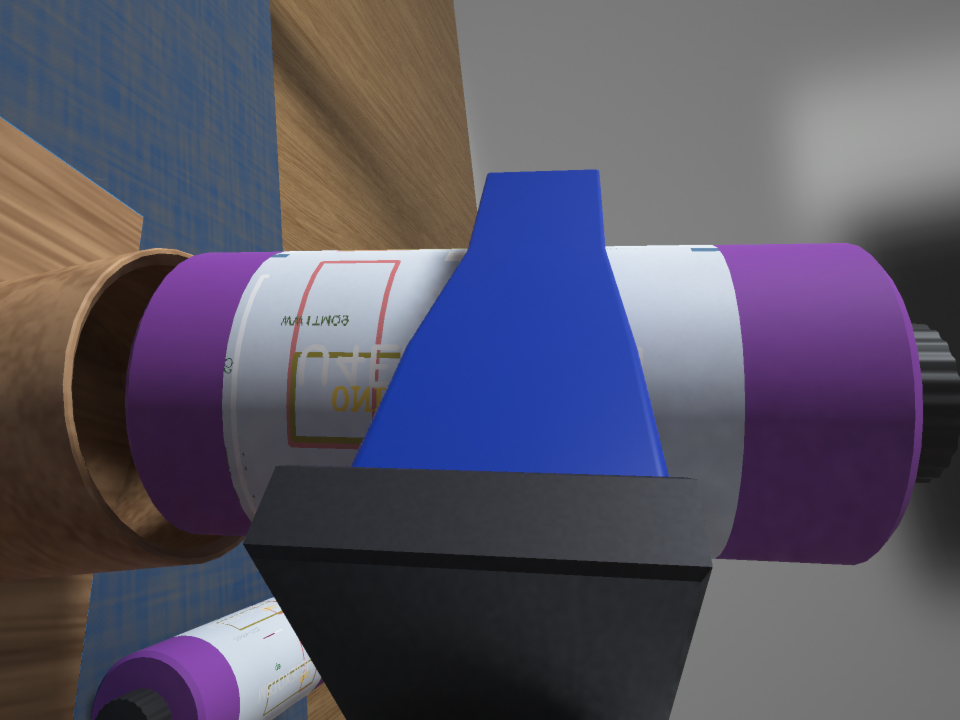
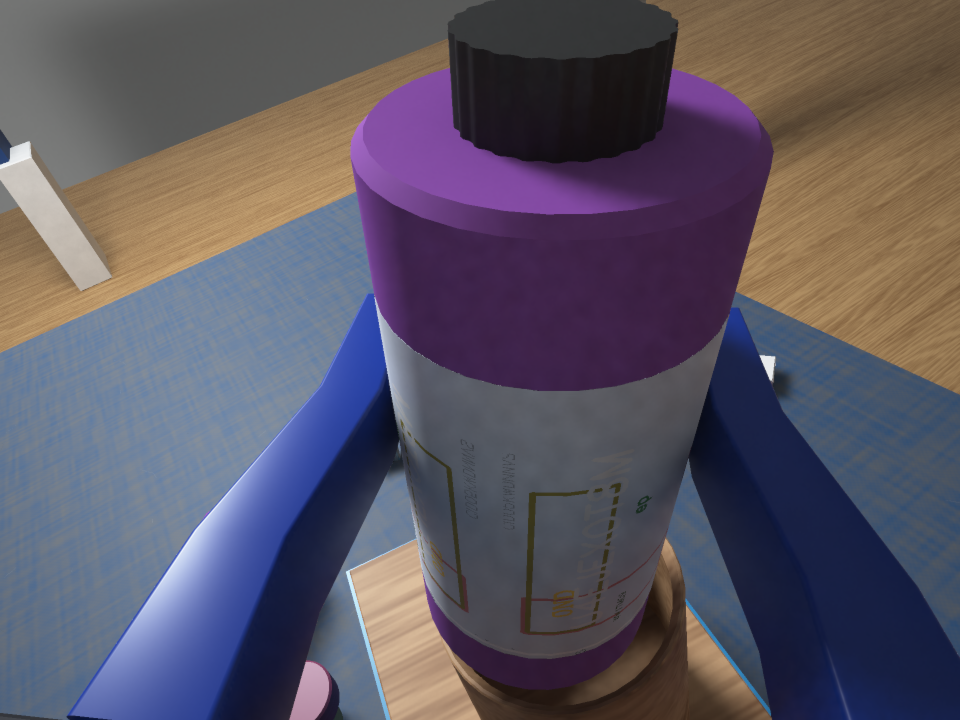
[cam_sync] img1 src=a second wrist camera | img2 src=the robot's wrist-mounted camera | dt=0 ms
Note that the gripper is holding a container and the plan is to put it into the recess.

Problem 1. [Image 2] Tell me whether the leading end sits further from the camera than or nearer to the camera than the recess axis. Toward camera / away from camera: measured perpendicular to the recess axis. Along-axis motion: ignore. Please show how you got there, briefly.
Image 2: leading end at x=534, y=580, recess at x=555, y=584
Image 1: leading end at x=211, y=391, recess at x=199, y=402
Let g be the gap along the axis, d the offset away from image 2's camera, and s the offset to the right in image 2
s ≈ -5.1 mm
In image 2 it looks 2.4 mm out along the axis: 0.53 g + 0.85 d + 0.02 s = 2.4
In image 1 it looks 2.5 mm out along the axis: 0.8 g + 0.34 d + 0.5 s = 2.5
Solving: g = 6.9 mm, d = -1.4 mm
Answer: Nearer

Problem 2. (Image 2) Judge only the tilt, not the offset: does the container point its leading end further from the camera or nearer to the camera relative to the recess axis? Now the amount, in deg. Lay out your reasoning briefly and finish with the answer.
If it were straight, the container would be seen about 33° from end-on
It's seen about 29° from end-on
Its rear end leans 33 - 29 = 4° nearer to the camera, so its leading end points further from the camera
Answer: Further, 4°

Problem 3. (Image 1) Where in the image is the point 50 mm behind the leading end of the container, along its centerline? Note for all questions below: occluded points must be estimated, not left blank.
x=447, y=395

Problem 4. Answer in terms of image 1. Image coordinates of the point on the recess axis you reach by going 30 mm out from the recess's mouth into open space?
x=323, y=383

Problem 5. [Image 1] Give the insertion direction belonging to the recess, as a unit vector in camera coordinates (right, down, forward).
[-0.96, 0.15, 0.24]

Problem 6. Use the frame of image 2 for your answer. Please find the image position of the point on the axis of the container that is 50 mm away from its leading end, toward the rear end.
x=540, y=459

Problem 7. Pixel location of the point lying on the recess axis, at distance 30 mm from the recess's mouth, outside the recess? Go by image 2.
x=538, y=518

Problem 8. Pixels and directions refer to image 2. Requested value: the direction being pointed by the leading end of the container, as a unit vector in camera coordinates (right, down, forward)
[0.03, 0.74, 0.67]

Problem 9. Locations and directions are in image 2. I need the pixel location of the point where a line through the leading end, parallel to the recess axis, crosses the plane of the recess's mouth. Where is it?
x=538, y=593

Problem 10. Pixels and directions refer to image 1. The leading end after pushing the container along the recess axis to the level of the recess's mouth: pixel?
x=183, y=396

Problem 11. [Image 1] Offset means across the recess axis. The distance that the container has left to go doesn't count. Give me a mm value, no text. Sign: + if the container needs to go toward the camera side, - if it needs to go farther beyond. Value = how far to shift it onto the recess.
-4.9

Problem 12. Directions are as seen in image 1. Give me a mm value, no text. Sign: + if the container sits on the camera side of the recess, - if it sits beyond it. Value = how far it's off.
4.9
